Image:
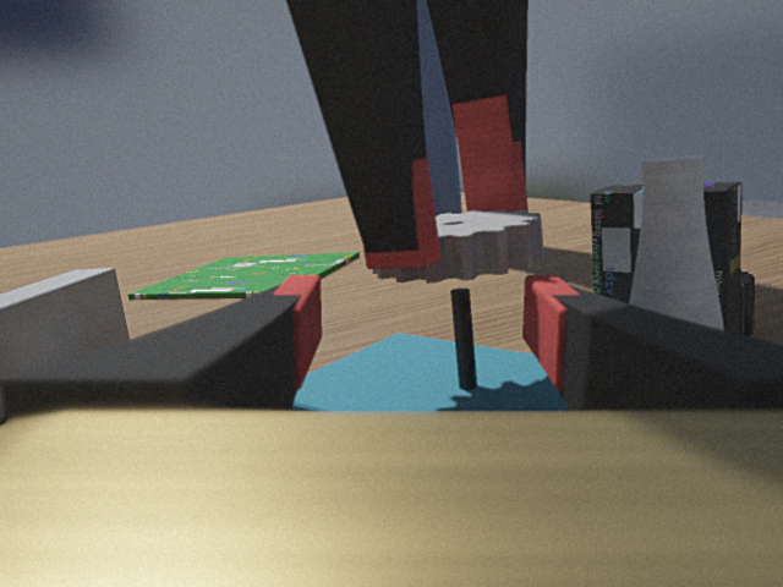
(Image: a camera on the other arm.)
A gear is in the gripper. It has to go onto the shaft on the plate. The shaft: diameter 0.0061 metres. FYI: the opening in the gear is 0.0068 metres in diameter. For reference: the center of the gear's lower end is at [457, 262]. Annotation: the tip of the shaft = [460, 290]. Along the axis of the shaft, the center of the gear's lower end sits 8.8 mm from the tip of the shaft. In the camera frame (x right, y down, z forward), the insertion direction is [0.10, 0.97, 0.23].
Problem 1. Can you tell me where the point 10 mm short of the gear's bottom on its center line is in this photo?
[454, 230]

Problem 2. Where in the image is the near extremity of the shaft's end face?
[460, 292]

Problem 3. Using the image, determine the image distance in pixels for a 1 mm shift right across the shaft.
3.2

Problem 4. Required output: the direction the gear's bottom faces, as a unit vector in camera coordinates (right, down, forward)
[0.12, 0.97, 0.22]

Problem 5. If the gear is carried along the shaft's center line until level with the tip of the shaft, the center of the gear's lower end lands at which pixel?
[459, 290]

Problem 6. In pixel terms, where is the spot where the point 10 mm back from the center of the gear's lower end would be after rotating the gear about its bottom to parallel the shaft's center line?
[454, 230]
